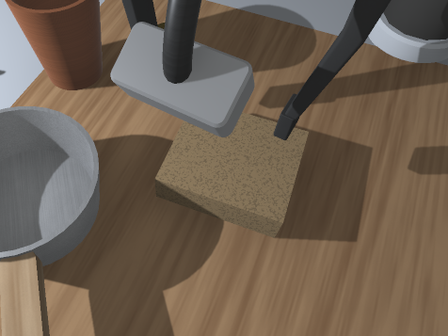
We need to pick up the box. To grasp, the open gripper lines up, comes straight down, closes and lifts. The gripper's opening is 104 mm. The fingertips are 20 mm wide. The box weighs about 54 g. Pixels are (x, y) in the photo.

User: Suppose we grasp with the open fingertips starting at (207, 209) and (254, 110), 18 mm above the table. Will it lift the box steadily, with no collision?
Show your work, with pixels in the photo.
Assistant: Way in: clear.
The fingers overlap it by 8 mm from their tips.
Width at the pads: 86 mm
Once gripped, the pads press on it head-on.
Weight: about 54 g
Center of mass: (232, 164), 1 mm horizontally from the middle of where it's gripped
The pads can hold that.
Answer: Yes
